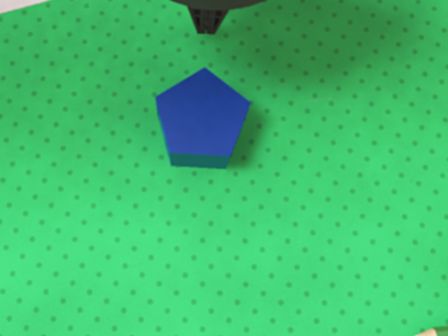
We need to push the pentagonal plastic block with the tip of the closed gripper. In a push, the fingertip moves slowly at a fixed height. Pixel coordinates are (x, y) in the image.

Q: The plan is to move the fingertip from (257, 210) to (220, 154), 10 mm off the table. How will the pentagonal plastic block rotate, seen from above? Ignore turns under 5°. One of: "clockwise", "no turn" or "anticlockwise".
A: no turn
